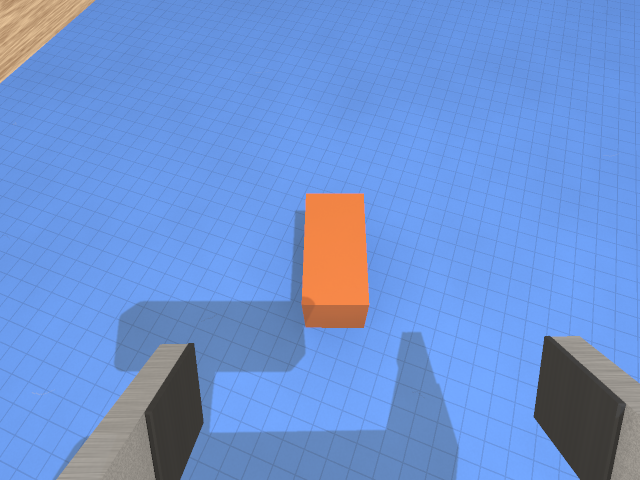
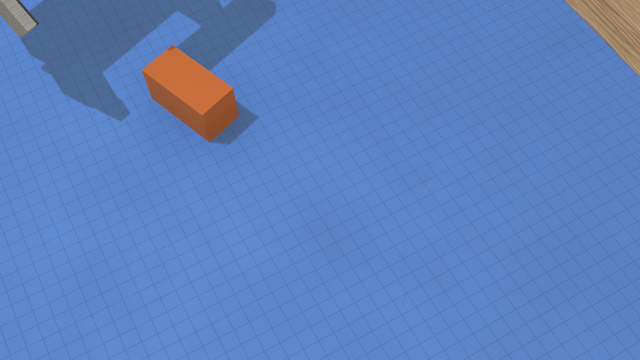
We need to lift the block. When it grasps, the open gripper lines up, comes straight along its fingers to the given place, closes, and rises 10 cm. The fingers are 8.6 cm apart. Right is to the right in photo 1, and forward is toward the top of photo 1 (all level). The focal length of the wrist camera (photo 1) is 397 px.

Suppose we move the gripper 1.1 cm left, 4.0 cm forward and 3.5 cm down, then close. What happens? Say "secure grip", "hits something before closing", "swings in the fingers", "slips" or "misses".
misses
